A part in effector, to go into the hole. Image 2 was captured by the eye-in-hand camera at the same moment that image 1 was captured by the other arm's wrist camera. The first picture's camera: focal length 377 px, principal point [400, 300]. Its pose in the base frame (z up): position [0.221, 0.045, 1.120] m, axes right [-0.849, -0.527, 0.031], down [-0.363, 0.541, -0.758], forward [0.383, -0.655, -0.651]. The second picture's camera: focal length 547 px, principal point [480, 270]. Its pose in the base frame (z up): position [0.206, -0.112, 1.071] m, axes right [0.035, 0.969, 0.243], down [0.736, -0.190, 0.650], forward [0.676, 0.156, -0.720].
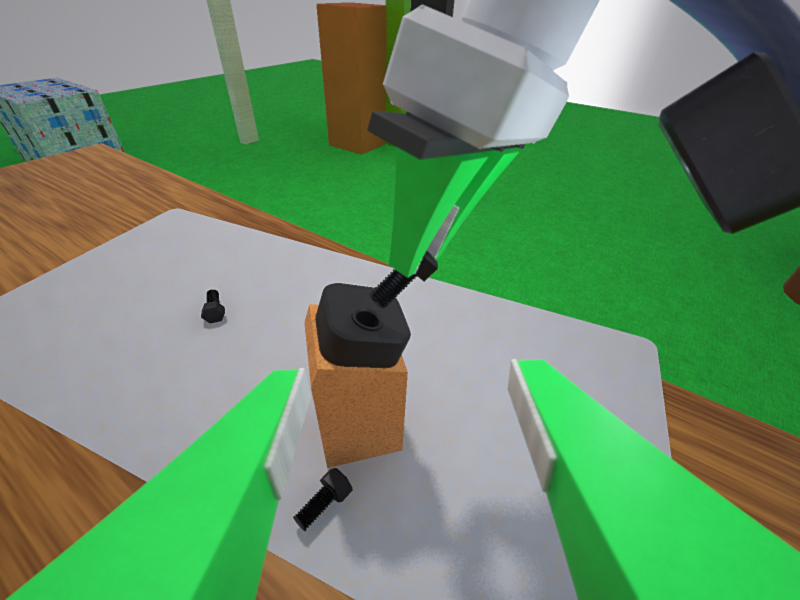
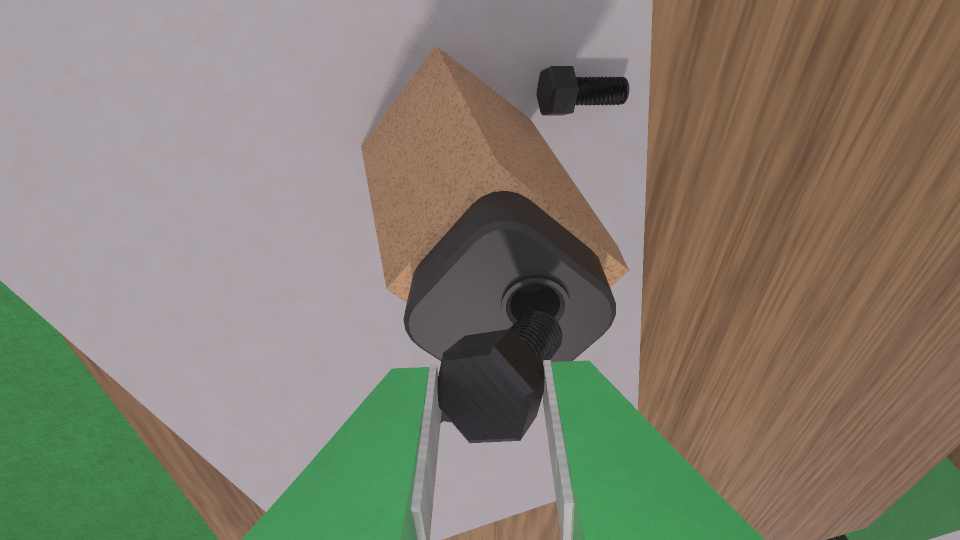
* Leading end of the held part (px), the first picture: [377, 300]
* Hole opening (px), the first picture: [368, 317]
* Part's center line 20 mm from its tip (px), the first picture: [403, 274]
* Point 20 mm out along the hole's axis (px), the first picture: [379, 289]
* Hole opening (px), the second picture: [535, 307]
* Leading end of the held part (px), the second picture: [539, 333]
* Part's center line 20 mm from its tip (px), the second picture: [510, 364]
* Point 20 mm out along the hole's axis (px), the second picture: [542, 354]
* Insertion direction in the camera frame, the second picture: [0.01, -0.50, 0.87]
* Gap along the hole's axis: 12.9 mm
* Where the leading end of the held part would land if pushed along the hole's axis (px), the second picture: [535, 304]
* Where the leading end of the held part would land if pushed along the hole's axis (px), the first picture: [369, 318]

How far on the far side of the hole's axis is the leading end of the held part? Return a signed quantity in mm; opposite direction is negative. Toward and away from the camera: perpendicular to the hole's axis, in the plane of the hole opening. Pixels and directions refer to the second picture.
-1.1

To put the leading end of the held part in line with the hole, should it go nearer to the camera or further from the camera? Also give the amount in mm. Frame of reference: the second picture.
Further, 1.1 mm

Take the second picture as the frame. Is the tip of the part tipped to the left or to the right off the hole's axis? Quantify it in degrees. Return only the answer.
Right, 21 degrees

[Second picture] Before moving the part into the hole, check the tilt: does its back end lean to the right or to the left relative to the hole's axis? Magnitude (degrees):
Left, 21 degrees

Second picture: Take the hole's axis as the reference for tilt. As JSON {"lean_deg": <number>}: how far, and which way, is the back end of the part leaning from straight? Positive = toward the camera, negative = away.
{"lean_deg": 19}

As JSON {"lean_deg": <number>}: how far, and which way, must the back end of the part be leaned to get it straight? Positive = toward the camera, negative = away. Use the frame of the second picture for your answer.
{"lean_deg": -19}

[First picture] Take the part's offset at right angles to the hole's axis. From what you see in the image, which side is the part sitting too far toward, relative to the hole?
The right

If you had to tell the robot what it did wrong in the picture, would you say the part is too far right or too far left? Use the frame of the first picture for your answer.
I'd say it's too far right.
